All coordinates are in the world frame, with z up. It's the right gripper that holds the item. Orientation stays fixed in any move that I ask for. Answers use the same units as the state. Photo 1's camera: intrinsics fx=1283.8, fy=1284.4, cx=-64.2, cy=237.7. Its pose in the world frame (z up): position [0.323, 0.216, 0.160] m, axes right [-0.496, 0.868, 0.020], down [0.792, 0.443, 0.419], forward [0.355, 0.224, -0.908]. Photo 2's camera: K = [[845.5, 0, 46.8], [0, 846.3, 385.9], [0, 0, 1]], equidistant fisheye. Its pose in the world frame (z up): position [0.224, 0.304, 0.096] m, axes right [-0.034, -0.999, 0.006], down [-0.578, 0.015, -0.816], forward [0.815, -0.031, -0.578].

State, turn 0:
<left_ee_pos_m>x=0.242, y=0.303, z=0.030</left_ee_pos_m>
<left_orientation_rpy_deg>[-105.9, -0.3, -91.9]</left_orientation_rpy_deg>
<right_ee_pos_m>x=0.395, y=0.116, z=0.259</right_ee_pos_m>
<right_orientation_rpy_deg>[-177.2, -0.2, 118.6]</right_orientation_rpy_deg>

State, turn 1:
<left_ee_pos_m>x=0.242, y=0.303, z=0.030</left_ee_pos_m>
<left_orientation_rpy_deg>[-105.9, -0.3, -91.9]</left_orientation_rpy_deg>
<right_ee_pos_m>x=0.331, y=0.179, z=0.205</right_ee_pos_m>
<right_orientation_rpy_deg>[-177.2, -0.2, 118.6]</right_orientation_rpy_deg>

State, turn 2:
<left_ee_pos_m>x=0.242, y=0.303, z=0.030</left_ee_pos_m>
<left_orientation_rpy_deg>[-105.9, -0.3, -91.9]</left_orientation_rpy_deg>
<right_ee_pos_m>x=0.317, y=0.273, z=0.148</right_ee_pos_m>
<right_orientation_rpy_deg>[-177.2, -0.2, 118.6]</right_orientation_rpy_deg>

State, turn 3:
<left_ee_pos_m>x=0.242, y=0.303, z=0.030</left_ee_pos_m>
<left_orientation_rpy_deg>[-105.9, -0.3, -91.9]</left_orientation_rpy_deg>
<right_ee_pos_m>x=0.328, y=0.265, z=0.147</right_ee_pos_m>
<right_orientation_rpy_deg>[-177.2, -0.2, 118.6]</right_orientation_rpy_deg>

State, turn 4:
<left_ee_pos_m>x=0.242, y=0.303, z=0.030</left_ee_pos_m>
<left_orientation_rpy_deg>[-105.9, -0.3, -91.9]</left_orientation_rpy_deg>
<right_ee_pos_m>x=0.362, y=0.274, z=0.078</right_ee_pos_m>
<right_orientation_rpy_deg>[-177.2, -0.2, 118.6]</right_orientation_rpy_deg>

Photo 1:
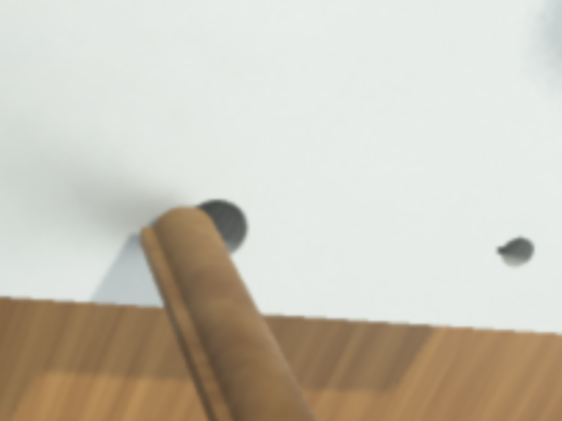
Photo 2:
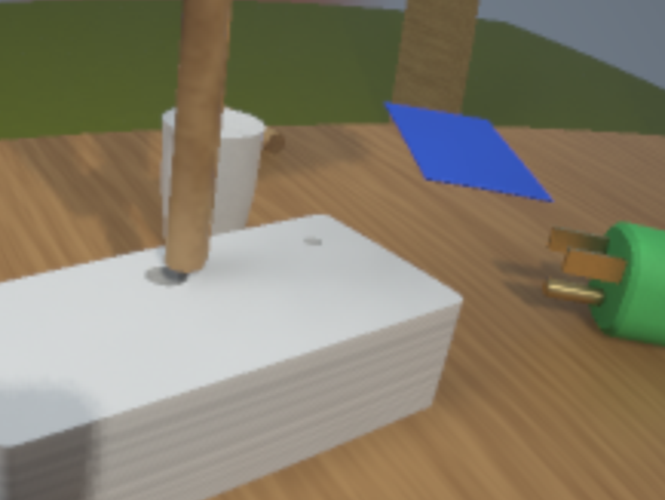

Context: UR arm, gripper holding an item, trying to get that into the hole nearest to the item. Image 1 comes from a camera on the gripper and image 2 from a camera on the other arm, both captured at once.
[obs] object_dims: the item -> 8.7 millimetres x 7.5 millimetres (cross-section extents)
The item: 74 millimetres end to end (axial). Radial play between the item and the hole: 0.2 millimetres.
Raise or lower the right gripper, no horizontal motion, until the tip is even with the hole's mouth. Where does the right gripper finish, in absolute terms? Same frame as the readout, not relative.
x=0.362, y=0.274, z=0.076
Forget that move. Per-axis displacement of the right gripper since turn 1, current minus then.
x=0.031, y=0.095, z=-0.127
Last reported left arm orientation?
[-105.9, -0.3, -91.9]
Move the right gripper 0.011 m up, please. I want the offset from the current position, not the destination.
x=0.000, y=0.000, z=0.011
